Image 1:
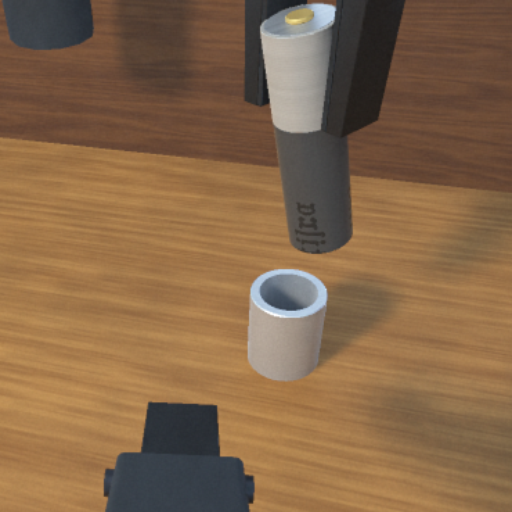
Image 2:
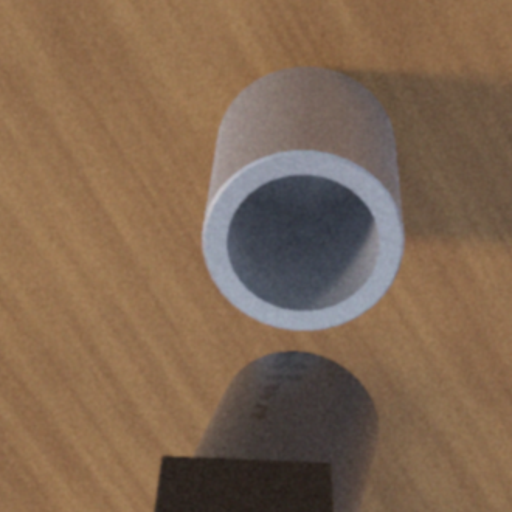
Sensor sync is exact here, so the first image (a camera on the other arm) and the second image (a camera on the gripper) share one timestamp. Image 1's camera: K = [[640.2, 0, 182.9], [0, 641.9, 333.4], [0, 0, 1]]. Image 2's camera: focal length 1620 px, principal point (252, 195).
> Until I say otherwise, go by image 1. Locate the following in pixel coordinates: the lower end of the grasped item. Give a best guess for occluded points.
(320, 234)

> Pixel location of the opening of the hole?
(288, 291)

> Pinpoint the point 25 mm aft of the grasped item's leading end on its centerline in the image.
(314, 169)

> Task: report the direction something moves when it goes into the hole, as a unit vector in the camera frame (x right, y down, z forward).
[0.04, 0.73, 0.68]

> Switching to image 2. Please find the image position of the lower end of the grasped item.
(299, 424)

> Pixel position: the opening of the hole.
(303, 244)

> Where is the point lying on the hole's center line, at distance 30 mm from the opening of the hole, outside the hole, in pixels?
(299, 351)

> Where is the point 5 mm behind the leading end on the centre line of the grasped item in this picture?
(292, 442)

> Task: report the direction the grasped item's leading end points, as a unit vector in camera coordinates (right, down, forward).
[0.20, -0.31, 0.93]

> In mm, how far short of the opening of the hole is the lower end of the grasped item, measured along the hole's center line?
30.4 mm

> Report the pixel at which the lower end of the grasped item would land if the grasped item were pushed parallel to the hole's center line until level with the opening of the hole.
(302, 309)

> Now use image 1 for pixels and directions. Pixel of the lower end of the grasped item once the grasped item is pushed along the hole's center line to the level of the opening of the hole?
(311, 304)

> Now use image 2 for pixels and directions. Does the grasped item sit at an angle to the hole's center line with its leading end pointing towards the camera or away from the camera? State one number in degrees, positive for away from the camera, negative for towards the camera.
6

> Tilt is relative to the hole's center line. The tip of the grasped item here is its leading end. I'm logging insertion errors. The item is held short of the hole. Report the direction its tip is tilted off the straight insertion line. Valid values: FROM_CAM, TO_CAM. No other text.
FROM_CAM

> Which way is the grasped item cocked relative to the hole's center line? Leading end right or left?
right

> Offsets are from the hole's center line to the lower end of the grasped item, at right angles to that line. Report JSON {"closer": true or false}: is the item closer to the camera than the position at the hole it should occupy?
{"closer": false}
